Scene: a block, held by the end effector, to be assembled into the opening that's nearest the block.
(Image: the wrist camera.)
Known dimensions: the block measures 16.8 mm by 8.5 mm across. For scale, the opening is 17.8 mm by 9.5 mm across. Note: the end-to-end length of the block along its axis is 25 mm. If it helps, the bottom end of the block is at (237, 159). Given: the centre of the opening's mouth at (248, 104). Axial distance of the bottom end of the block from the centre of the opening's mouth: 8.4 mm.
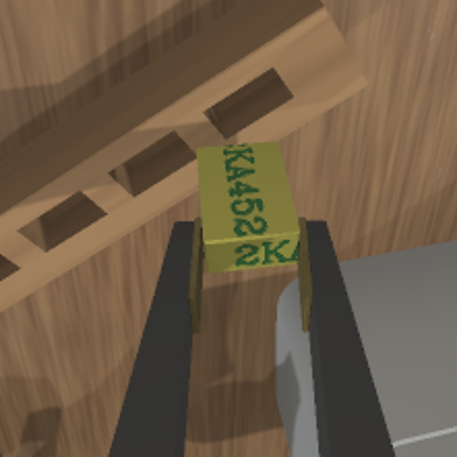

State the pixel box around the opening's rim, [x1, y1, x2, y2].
[202, 67, 294, 139]
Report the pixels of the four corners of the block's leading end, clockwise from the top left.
(197, 148), (275, 141), (274, 169), (200, 176)
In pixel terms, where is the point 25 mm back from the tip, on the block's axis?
(252, 253)
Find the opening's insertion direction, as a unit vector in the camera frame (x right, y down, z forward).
[-0.21, -0.54, 0.81]
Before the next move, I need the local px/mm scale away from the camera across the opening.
3.8
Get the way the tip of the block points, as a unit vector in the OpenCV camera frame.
[-0.13, -0.59, 0.80]
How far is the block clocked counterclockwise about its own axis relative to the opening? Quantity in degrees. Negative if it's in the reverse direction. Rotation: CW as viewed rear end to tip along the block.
-30
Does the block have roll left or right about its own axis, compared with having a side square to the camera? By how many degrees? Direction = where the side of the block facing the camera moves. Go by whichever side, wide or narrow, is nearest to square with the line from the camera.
right, 6 degrees
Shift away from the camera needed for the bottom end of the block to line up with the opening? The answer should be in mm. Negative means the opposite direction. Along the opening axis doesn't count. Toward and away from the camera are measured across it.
-6.2
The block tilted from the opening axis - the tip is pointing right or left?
right
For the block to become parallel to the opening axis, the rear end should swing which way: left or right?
right
